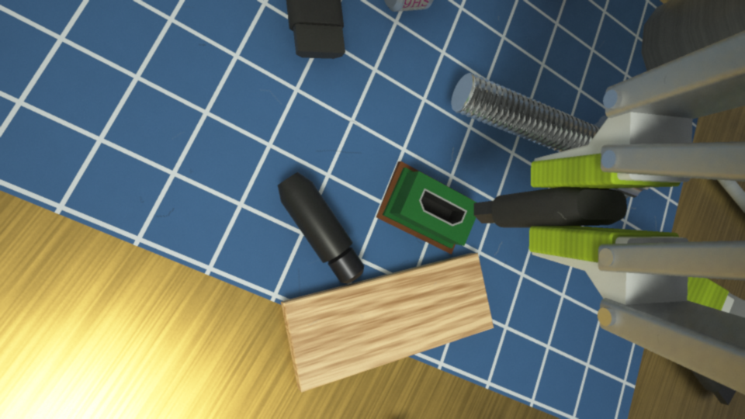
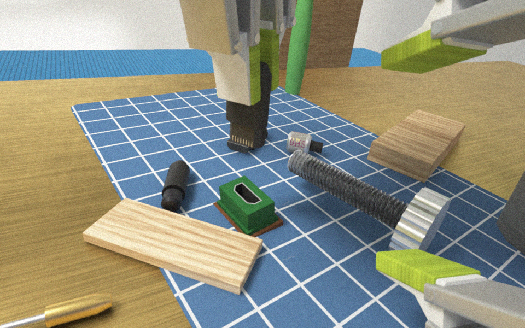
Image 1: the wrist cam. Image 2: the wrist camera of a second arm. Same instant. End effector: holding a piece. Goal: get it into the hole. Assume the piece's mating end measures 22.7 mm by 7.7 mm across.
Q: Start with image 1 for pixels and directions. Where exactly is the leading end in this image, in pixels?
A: [498, 213]
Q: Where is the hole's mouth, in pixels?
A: [442, 209]
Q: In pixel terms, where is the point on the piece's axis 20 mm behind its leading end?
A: [533, 210]
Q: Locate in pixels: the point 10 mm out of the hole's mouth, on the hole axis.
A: [452, 209]
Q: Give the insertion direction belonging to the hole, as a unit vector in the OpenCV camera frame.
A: [-0.32, -0.02, 0.95]
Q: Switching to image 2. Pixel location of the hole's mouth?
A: [245, 193]
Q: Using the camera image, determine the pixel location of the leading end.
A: [245, 141]
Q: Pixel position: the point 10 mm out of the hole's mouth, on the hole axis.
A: [245, 182]
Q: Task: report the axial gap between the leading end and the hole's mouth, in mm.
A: 43.2
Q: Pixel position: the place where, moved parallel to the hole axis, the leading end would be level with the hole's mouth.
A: [248, 195]
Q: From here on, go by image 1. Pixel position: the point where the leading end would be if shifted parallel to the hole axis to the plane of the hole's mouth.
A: [446, 211]
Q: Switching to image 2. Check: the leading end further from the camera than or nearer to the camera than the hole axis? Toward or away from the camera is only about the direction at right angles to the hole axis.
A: Nearer
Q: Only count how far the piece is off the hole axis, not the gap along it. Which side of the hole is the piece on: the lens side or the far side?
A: the lens side
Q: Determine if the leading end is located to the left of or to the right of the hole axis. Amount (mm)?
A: 1.4 mm right
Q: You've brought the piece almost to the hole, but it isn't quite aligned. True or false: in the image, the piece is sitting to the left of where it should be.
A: False
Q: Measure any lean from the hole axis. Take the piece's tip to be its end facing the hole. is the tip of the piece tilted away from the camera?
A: no
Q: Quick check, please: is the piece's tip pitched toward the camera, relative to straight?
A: Yes
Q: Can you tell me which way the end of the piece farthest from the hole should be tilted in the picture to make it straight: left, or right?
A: Left
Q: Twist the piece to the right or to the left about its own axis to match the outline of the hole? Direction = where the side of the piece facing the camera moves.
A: Left
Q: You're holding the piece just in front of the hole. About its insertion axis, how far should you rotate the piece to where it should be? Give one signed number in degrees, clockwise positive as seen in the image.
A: +24°
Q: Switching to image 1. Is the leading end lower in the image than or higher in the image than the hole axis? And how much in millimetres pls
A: 0.9 mm lower
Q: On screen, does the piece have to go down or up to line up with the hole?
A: Up
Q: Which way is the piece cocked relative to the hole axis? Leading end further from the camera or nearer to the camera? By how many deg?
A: 3° nearer
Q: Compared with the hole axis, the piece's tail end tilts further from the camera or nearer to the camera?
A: Further
